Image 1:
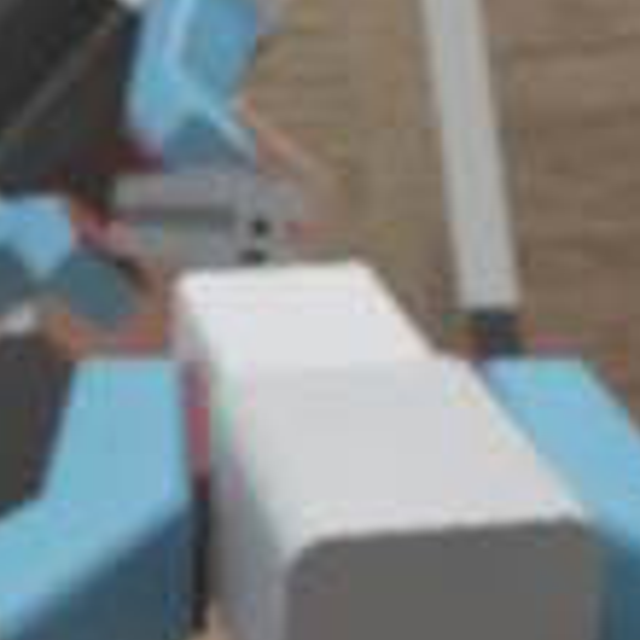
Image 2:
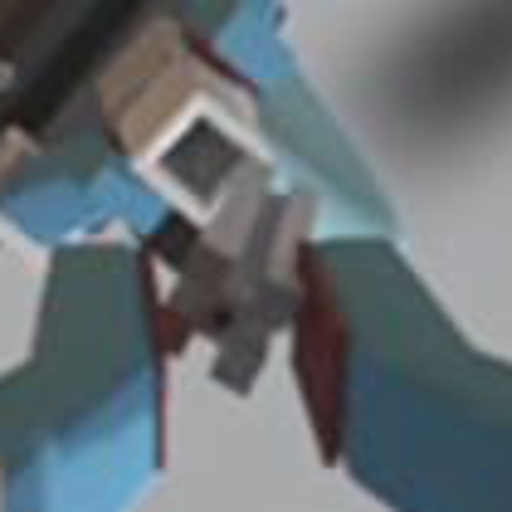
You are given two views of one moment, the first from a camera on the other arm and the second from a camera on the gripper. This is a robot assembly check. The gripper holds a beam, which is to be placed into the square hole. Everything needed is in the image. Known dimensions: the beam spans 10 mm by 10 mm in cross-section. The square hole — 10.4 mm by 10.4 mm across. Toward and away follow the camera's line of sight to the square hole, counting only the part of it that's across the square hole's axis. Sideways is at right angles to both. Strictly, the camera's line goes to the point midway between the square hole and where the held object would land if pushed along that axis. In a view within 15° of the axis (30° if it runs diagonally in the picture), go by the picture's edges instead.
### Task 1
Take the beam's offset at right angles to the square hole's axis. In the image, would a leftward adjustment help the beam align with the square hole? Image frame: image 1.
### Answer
Yes

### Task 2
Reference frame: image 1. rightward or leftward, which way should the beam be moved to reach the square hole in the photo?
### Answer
leftward

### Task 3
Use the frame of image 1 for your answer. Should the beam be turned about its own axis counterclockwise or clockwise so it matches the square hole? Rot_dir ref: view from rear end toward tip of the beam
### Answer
Clockwise

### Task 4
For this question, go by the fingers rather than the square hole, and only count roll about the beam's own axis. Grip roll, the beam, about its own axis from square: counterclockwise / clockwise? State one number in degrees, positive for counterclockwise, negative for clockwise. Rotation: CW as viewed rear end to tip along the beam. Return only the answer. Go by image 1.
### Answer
-29

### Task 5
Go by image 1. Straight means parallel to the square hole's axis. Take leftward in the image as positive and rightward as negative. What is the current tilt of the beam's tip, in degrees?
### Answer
-10°

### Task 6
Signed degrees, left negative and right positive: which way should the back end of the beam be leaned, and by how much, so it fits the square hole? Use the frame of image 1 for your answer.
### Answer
+10°

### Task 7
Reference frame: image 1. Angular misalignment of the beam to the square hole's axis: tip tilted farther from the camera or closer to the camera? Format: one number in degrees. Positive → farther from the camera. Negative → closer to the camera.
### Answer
-17
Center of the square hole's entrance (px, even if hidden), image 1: (271, 360)
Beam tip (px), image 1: (259, 227)
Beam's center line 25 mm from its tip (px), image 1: (210, 225)
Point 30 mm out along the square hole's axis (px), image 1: (200, 232)
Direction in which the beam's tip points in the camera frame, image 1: [0.14, -0.02, -0.99]
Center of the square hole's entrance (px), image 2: (201, 160)
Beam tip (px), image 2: (267, 205)
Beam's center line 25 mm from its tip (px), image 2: (255, 234)
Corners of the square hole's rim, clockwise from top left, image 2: (200, 114), (250, 157), (203, 205), (153, 164)
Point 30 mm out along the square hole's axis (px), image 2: (236, 235)
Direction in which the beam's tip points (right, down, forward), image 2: [0.19, -0.08, 0.98]
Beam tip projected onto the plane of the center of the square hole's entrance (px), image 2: (231, 139)
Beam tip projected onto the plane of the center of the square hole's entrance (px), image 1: (336, 345)
